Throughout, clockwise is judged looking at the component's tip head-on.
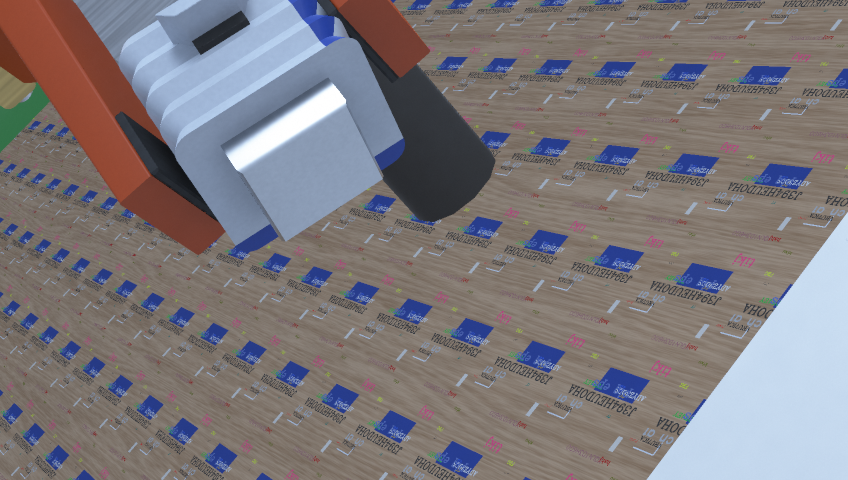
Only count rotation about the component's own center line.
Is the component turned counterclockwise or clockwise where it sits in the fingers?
Clockwise

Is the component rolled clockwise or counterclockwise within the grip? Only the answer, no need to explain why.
Clockwise
